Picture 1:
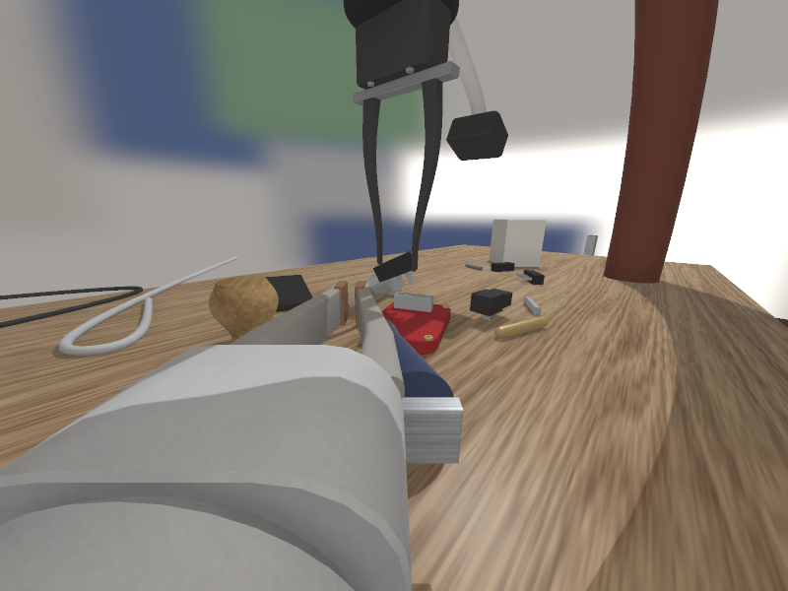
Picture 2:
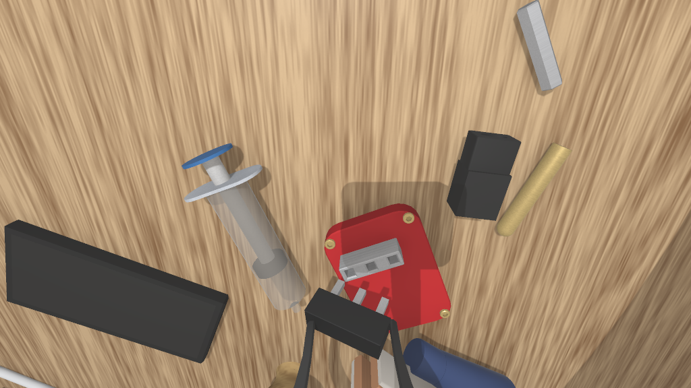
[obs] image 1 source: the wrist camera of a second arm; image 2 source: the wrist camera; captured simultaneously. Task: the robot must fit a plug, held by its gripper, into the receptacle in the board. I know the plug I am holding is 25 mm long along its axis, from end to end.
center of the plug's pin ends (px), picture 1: (403, 287)
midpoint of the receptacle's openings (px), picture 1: (413, 294)
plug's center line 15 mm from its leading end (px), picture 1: (395, 271)
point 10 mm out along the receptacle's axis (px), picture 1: (413, 283)
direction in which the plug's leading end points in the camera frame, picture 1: [0.43, 0.89, 0.14]
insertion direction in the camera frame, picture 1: [-0.01, 0.96, 0.28]
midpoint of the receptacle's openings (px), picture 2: (371, 267)
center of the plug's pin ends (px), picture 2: (362, 291)
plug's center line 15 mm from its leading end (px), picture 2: (350, 315)
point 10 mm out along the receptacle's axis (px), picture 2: (371, 280)
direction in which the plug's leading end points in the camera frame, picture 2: [0.43, -0.55, 0.71]
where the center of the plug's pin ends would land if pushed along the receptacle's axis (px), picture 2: (362, 280)
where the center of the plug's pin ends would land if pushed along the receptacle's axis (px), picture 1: (403, 296)

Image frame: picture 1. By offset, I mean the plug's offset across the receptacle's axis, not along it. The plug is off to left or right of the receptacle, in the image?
Left

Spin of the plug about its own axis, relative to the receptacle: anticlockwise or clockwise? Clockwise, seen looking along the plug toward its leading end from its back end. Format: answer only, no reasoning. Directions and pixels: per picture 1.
clockwise

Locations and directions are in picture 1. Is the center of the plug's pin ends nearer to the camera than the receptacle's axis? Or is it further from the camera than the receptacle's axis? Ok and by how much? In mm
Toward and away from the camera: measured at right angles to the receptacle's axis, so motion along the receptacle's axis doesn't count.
nearer, 4.2 mm

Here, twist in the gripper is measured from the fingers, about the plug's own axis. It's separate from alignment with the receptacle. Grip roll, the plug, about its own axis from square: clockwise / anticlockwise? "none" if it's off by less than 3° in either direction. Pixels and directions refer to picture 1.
none

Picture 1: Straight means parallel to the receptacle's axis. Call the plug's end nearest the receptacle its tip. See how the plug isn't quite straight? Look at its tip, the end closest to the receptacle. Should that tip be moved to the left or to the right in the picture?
Left

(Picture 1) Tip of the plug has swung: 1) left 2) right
2

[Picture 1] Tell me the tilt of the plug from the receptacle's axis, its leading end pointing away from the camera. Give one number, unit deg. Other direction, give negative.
-6

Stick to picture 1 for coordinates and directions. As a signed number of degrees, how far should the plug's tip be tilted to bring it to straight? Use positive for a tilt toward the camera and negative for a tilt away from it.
-6°
